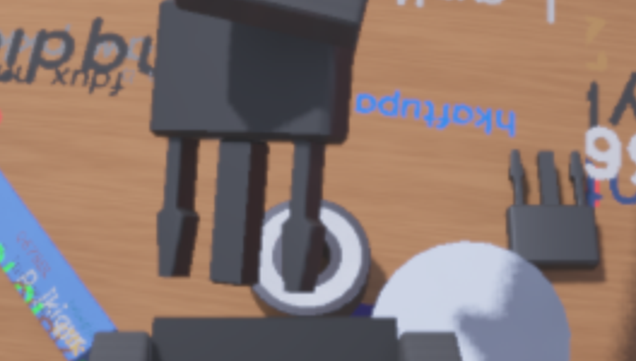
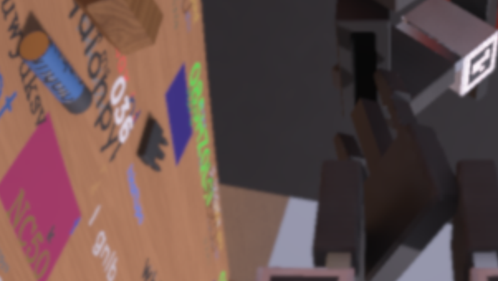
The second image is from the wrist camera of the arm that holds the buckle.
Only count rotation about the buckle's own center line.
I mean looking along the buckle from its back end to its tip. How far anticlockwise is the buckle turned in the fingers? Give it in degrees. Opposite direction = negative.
-30

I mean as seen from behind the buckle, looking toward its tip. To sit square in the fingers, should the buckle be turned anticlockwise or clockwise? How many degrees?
30° anticlockwise
